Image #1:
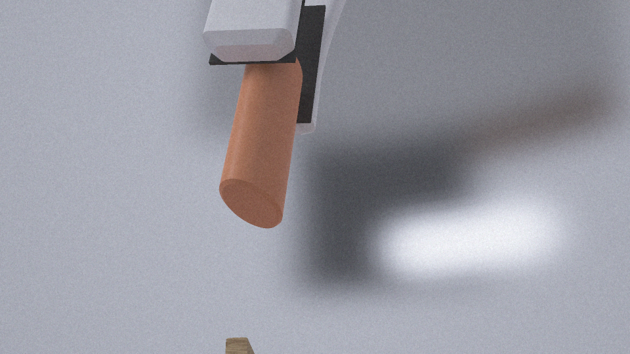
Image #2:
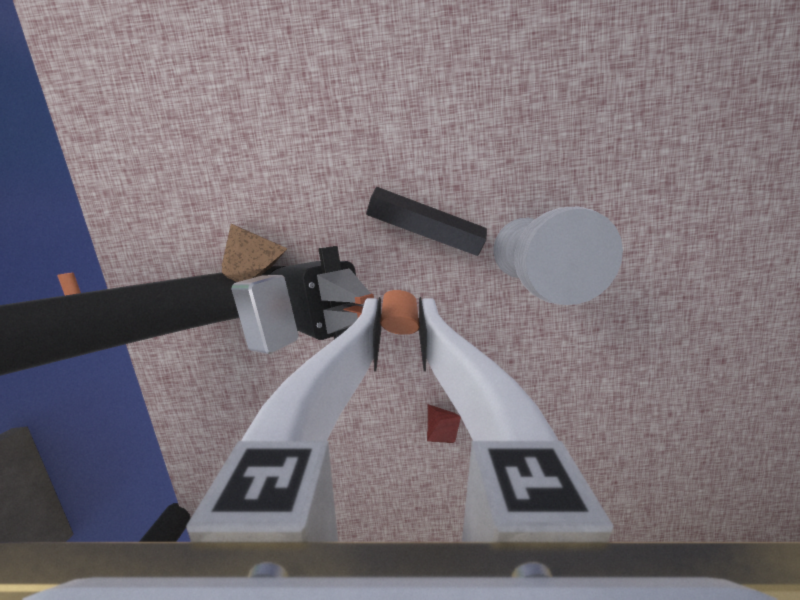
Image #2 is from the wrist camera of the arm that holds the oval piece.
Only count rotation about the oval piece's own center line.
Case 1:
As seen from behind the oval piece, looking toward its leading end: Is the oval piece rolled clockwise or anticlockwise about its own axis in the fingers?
clockwise

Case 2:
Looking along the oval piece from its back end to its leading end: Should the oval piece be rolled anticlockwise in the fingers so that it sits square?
yes
